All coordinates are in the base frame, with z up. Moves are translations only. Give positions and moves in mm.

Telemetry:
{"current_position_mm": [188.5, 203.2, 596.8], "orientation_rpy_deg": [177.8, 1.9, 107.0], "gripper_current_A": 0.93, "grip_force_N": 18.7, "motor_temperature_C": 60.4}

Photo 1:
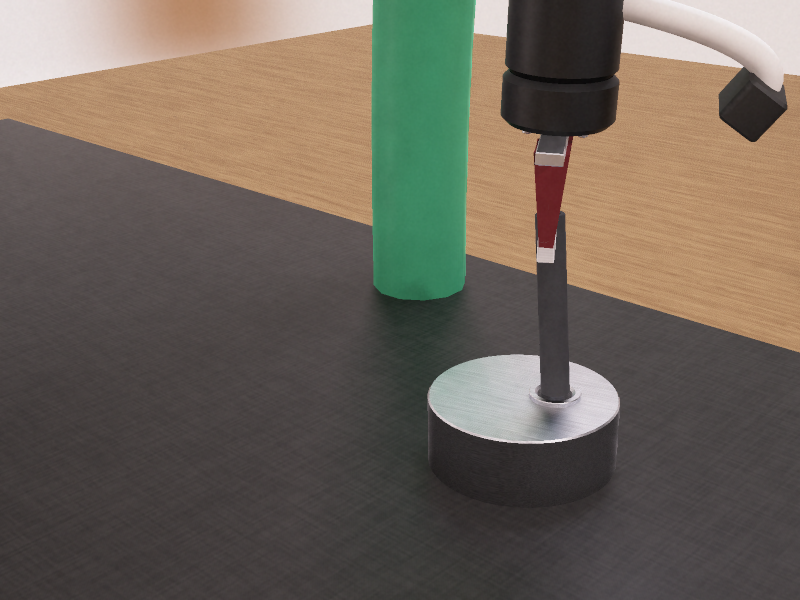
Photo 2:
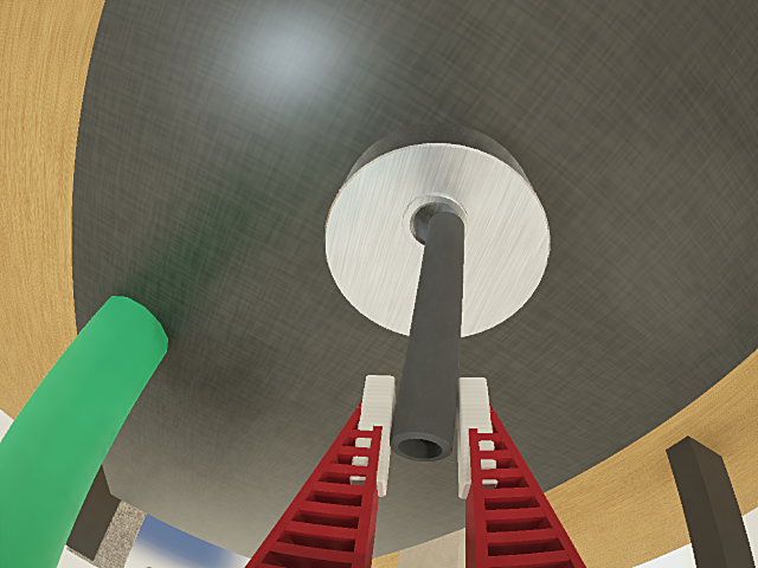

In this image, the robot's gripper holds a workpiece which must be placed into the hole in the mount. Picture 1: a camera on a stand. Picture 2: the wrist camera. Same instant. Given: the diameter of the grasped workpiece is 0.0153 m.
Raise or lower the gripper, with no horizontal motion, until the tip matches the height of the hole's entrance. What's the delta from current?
[0.0, 0.0, -2.4]
